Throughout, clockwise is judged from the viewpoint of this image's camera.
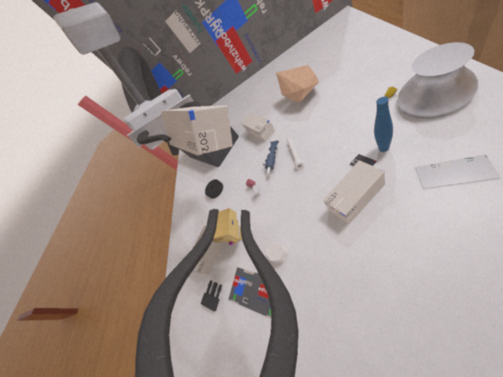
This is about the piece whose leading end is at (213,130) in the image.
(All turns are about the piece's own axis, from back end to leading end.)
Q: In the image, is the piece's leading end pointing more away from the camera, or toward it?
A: toward
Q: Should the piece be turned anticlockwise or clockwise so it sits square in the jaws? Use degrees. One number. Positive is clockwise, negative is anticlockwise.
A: -23.7
